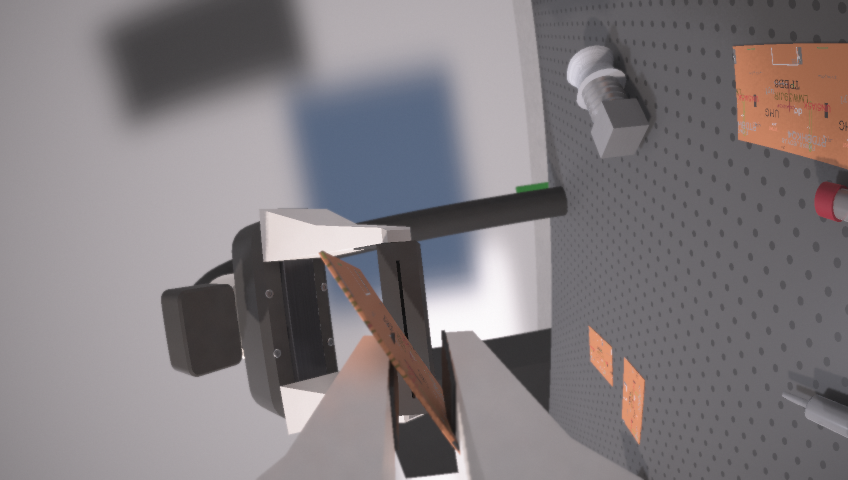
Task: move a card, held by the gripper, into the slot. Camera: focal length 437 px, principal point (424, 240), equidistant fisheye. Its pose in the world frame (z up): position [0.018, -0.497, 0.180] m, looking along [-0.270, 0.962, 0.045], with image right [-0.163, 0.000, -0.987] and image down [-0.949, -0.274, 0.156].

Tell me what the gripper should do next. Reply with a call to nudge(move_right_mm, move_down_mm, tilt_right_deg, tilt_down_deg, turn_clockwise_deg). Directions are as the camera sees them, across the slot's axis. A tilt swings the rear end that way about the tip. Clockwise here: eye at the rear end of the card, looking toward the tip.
nudge(2.0, 1.2, -6, 3, 28)

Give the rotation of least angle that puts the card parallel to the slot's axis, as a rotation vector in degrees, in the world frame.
[-6, -2, -2]

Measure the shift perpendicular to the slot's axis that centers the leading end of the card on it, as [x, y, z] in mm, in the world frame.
[-1.4, -0.5, -1.8]

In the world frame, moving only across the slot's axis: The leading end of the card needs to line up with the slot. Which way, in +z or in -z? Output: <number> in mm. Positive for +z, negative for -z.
-1.8

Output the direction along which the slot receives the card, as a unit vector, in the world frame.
[-0.32, 0.95, 0.01]

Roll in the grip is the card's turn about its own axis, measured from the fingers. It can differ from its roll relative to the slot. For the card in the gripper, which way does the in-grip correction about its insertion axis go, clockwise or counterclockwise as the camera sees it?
clockwise

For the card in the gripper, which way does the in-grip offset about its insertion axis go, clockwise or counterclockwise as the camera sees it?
counterclockwise

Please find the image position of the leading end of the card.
(399, 329)

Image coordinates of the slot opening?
(405, 331)

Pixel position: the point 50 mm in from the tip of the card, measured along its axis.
(401, 348)

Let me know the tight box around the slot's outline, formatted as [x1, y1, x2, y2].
[396, 262, 415, 396]

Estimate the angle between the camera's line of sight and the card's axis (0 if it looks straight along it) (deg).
6°

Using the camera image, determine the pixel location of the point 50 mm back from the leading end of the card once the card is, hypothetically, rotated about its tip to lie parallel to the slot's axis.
(380, 359)

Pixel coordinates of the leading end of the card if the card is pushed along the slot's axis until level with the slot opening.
(400, 328)
